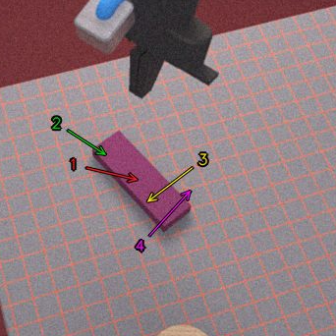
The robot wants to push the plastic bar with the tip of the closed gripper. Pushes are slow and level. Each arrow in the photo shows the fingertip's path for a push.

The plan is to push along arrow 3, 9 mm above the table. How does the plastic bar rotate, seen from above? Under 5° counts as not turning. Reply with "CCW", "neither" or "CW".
CW
